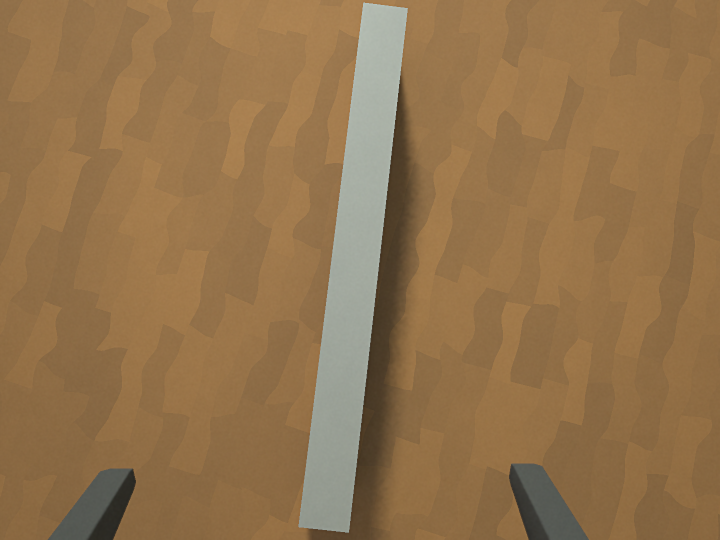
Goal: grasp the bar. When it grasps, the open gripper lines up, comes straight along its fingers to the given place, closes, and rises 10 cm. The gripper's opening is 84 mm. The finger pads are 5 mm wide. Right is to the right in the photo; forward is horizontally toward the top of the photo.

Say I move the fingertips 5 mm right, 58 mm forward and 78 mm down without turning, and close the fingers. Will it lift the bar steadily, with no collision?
Yes.
